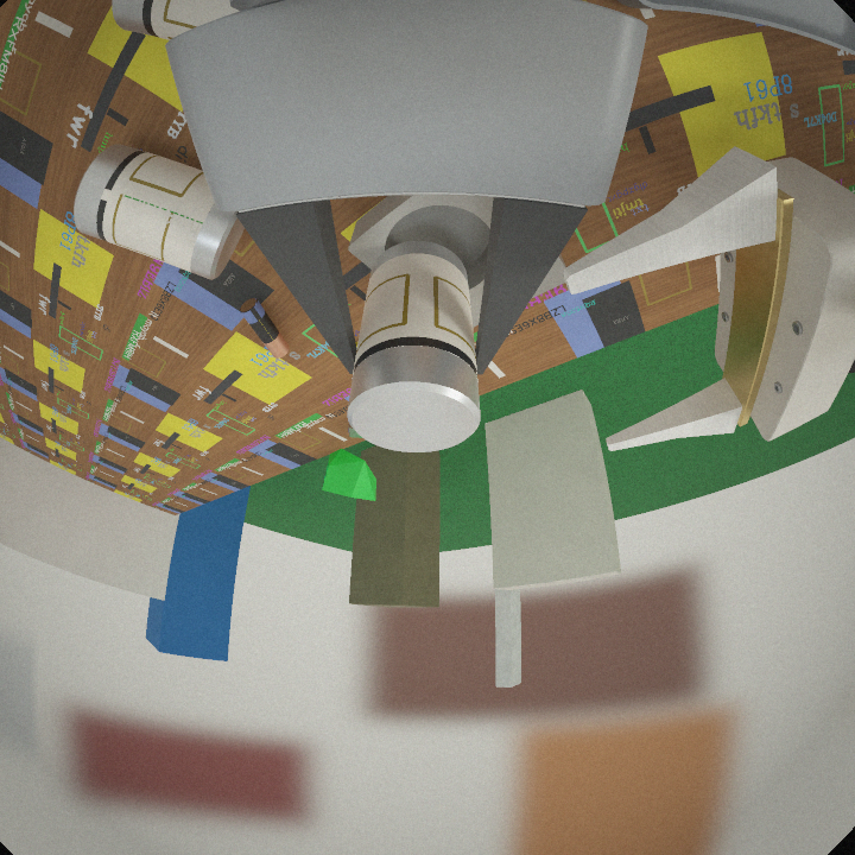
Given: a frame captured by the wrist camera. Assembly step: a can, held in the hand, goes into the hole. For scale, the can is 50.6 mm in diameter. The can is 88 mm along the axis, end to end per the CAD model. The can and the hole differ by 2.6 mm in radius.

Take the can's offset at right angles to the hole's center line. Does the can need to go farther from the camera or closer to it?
Closer to the camera, by 16 mm.
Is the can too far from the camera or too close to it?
Too far from the camera, by 16 mm.
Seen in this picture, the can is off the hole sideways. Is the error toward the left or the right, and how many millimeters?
Toward the left, 11 mm
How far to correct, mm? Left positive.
-11 mm
